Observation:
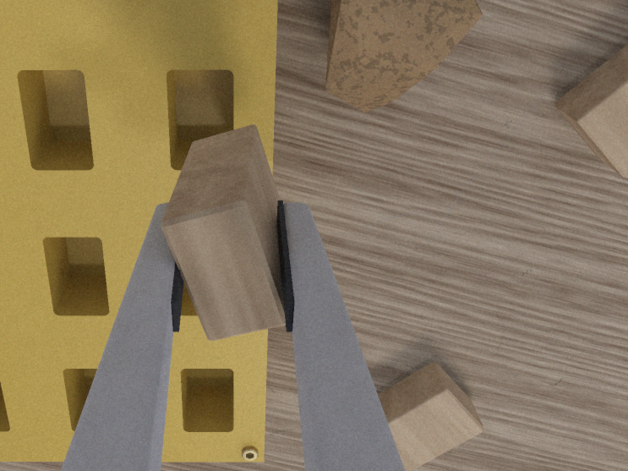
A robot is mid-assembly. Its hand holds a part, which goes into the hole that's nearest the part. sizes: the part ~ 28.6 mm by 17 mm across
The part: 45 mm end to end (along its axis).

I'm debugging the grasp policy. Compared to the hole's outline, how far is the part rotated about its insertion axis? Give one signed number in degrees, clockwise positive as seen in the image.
-18°
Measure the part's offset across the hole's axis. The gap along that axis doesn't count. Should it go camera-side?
Yes.
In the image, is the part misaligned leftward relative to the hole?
No
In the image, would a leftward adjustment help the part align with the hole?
Yes
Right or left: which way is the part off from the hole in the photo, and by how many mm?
Right, 12 mm
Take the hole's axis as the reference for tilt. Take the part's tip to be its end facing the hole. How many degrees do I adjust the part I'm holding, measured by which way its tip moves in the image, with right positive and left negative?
-4°
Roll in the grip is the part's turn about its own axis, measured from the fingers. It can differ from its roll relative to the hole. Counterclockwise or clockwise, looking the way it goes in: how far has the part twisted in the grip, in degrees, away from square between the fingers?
counterclockwise, 18 degrees
